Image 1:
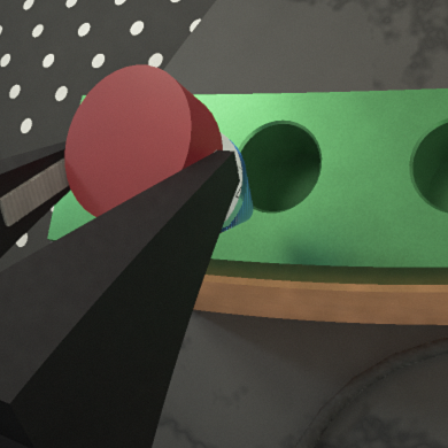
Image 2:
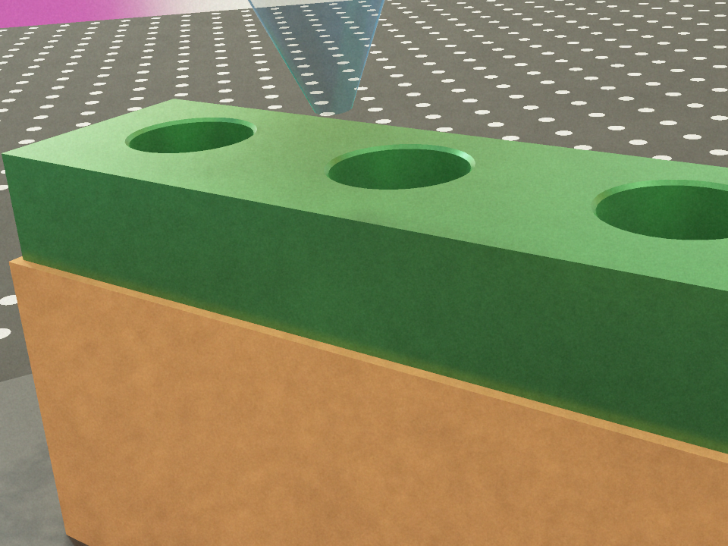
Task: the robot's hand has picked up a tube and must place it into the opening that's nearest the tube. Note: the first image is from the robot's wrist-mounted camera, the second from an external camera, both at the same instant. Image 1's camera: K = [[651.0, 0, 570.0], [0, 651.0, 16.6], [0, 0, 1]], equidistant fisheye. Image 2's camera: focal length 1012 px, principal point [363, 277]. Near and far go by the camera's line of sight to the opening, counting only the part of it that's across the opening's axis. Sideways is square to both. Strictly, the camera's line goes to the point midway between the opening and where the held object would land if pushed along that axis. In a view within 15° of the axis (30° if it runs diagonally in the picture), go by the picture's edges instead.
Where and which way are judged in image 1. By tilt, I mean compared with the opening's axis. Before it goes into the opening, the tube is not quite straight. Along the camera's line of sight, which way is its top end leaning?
Toward the camera
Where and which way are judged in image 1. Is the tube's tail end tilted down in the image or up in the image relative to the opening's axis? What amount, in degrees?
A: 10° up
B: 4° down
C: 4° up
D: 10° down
B
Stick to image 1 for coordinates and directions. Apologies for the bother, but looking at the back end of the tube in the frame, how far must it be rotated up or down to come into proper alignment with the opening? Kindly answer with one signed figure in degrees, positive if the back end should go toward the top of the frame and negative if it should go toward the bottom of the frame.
+4°
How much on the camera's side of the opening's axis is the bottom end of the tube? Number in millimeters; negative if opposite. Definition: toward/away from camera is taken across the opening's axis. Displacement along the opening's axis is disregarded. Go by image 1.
11
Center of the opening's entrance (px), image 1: [275, 165]
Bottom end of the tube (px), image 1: [242, 209]
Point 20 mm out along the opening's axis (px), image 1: [248, 138]
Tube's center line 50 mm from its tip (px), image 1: [140, 150]
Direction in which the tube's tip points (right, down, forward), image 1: [0.00, 0.49, 0.87]
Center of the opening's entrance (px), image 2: [399, 165]
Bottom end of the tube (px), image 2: [333, 108]
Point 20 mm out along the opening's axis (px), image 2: [395, 66]
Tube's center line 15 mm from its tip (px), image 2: [323, 26]
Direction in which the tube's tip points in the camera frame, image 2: [0.10, 0.89, 0.45]
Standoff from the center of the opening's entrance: 16 mm
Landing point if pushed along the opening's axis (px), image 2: [339, 193]
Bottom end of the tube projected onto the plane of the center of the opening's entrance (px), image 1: [265, 227]
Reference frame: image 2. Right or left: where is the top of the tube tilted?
left
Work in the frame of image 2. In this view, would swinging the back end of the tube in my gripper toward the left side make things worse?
Yes
